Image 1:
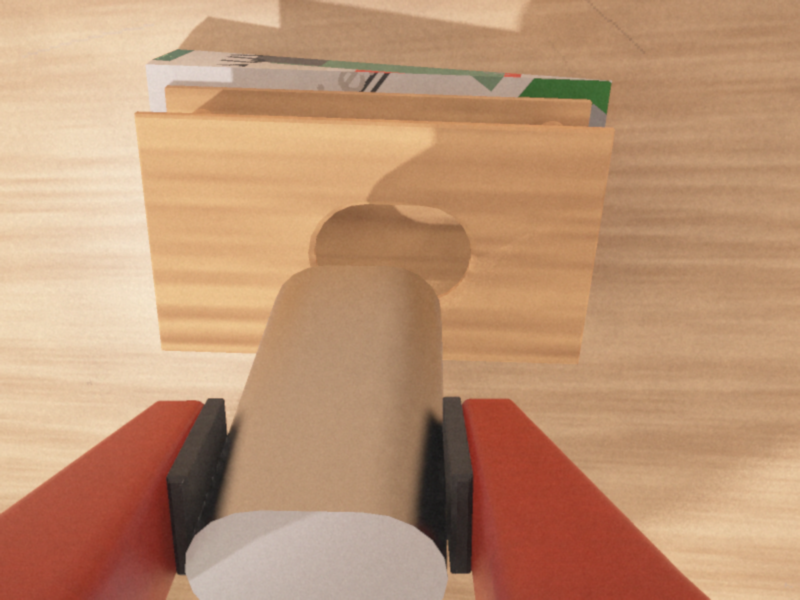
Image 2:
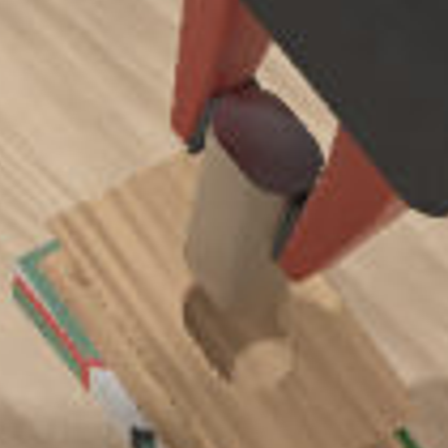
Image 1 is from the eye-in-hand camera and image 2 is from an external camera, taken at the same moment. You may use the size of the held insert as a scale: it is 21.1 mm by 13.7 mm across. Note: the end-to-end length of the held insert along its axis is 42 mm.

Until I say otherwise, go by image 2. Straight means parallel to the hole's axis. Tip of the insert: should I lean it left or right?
Left.

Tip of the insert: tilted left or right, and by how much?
Right by 2°

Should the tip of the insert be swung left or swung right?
It should be swung left.

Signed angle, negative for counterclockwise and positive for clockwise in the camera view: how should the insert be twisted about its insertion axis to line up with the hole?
2°

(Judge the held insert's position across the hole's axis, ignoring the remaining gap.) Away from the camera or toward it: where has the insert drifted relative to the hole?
Away from it

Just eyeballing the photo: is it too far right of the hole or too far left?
It's too far left.
